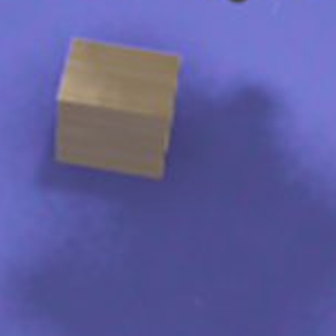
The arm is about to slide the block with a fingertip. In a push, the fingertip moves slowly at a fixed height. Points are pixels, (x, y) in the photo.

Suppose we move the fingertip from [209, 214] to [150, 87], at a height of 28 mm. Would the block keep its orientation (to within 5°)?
No.
